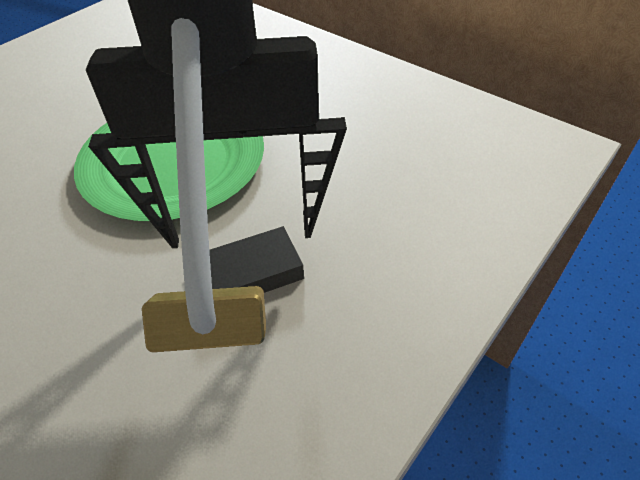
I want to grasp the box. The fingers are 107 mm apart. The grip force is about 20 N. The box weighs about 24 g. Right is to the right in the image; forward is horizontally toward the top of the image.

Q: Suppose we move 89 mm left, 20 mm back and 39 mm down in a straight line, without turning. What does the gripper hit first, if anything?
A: The box
